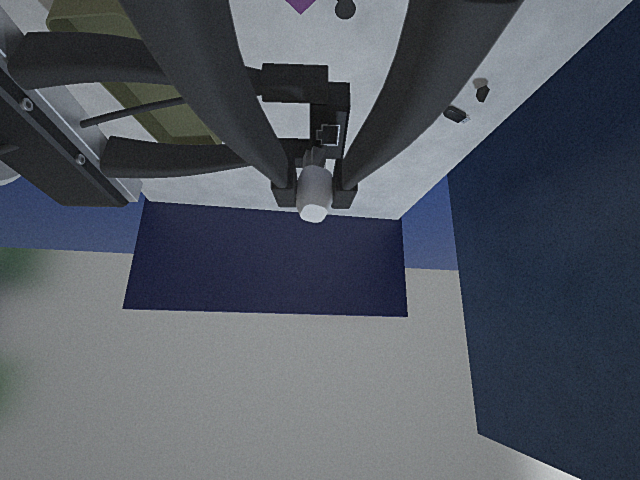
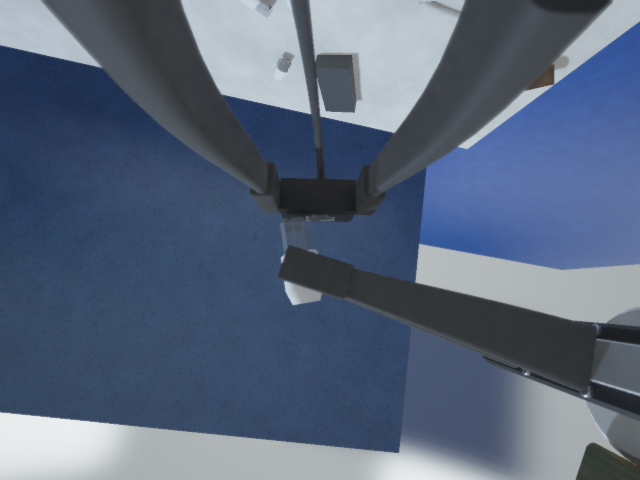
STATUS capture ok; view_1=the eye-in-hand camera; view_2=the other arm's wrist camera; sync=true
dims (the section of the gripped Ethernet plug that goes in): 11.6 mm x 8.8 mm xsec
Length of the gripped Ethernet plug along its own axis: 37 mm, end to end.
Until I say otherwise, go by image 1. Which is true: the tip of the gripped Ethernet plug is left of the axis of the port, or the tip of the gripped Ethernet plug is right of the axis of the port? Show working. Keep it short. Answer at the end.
Leading end at (315, 156), port at (330, 135)
Gap along the axis ≈ 2.8 mm
Pushed straight in, it lands at (315, 152)
Its miss has a component of 14.3 px left
Scale that way ≈ 2.09 px/mm
Offset = 14.3 / 2.09 = 6.8 mm
Final answer: left
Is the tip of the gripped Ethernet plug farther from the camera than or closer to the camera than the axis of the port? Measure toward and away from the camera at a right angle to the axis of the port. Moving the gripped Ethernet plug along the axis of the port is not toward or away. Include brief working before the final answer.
Image 1: leading end at (315, 156), port at (330, 135)
Image 2: leading end at (294, 220), port at (320, 218)
Let g be the gap along the axis, d the offset away from image 1's camera, and s the offset to the right in image 1
s ≈ -6.9 mm
In image 1 it looks 9.9 mm out along the axis: 0.73 g + 0.68 d + 0.02 s = 9.9
In image 2 it looks -11.8 mm across the axis (right is positive): -1.0 d + 0.02 s = -11.8
Solving: g = 2.9 mm, d = 11.7 mm
Final answer: farther
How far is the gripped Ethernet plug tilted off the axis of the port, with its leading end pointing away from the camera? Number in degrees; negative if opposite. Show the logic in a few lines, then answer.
Leading end at (315, 156)
30 mm back along its center line: (314, 202)
If it were straight, that would be at (314, 209)
The difference has a component of 6.3 px closer to the camera
At about 1.17 px/mm, that's 6.3 / 1.17 = 5.4 mm
Its rear end leans asin(5.4 / 30) = 10° that way, so its leading end points farther from the camera
Final answer: 10
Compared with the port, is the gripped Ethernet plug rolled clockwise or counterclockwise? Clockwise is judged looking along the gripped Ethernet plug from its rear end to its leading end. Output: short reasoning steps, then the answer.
Across its leading end, its midline runs from (307, 153) to (323, 159)
Matched to the port, that would run from (306, 156) to (324, 156)
So it's rolled about 20° clockwise
Final answer: clockwise
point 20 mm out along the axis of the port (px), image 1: (330, 170)
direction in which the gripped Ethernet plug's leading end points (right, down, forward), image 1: [0.01, -0.81, 0.59]
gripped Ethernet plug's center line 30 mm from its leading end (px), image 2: (304, 287)
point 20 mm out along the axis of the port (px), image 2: (319, 260)
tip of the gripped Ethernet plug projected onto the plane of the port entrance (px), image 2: (294, 214)
